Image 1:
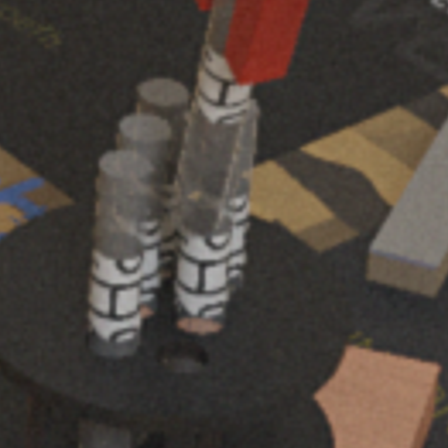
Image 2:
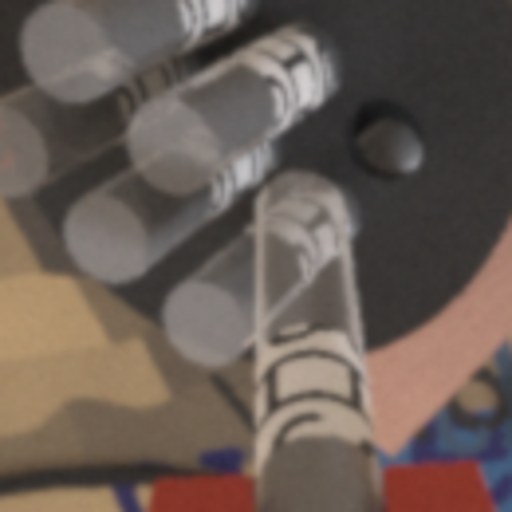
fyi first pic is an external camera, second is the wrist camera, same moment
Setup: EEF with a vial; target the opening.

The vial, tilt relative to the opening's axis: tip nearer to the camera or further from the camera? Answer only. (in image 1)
Further
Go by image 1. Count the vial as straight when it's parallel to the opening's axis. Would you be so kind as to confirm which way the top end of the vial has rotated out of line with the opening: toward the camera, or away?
Toward
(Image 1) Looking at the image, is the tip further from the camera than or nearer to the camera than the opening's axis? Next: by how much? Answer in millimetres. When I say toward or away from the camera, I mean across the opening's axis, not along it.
0 mm
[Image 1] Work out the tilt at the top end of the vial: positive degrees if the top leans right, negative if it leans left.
+4.5°
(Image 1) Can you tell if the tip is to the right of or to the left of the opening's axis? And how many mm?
0 mm
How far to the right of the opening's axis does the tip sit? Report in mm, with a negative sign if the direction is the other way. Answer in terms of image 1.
0
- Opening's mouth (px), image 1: (181, 356)
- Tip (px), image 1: (194, 218)
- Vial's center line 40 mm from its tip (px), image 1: (222, 92)
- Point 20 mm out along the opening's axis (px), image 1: (188, 271)
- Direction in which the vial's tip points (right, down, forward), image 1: [-0.12, 0.63, 0.76]
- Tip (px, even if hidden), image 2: (300, 210)
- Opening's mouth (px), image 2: (383, 140)
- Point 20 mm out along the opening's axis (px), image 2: (335, 182)
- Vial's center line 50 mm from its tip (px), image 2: (315, 447)
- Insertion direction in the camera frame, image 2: [0.24, -0.50, 0.83]
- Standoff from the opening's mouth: 32 mm
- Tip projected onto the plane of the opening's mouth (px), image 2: (382, 137)
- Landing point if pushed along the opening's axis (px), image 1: (182, 355)
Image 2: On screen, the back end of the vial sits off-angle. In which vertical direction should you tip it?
Up
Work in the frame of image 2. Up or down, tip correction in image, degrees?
Down 5.7°
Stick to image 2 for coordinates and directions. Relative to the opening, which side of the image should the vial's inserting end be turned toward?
Right
